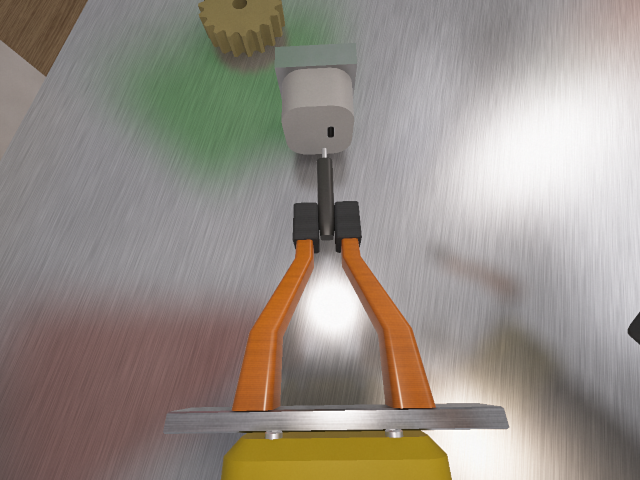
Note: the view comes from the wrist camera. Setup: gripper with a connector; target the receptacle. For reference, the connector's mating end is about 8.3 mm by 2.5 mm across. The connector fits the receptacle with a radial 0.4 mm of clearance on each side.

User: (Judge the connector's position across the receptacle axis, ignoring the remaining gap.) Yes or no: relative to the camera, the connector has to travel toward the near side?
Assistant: Yes
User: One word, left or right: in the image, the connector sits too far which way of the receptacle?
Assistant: left
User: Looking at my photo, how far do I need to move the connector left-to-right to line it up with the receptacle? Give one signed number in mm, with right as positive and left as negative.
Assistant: +3.7 mm
